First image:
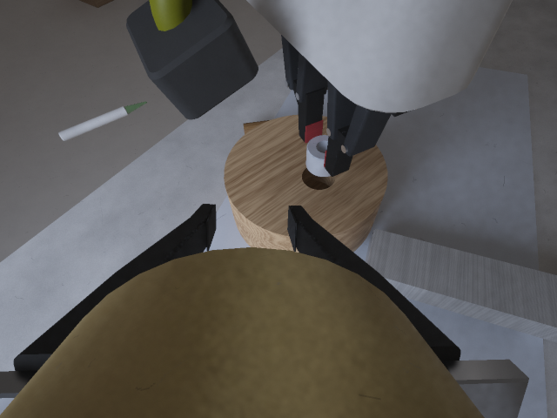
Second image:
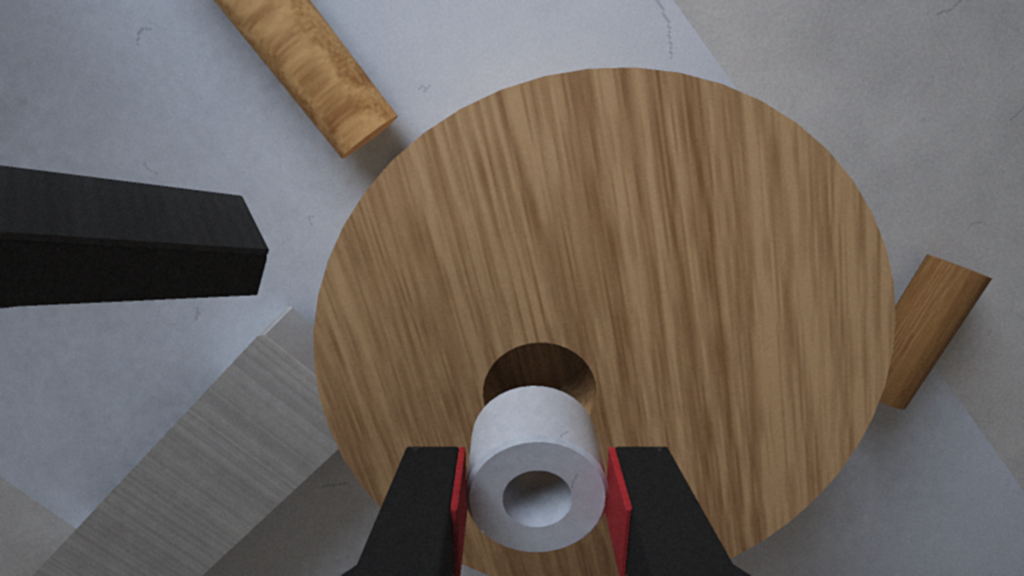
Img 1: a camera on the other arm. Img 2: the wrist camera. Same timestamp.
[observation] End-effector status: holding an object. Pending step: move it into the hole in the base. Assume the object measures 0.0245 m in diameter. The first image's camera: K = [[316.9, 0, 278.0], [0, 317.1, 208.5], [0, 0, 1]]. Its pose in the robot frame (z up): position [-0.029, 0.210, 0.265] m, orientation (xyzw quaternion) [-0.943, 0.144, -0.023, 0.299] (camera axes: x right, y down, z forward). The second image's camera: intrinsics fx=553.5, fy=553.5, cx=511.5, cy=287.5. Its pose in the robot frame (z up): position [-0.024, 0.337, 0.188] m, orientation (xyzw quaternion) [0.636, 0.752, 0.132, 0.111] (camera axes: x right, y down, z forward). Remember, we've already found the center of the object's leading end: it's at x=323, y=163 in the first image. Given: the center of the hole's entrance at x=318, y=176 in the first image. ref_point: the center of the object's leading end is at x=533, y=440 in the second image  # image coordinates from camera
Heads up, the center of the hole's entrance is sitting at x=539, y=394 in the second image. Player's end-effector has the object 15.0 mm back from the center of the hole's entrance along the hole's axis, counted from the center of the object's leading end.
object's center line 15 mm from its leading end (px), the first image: x=324, y=148
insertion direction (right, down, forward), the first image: [0.04, 0.57, 0.82]
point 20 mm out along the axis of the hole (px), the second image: x=544, y=449
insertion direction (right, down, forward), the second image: [0.00, -0.34, 0.94]
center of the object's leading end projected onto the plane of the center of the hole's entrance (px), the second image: x=531, y=400
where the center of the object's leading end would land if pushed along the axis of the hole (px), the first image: x=321, y=177
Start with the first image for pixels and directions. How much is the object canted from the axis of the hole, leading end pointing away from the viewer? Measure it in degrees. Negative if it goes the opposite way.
0
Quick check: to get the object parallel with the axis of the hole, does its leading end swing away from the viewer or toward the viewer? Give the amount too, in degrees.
0 deg
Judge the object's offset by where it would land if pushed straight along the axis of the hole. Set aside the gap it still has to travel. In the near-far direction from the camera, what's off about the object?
It's too near the camera.
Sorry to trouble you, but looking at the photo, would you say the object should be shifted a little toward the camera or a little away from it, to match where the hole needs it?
away
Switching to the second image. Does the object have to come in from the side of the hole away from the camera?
Yes
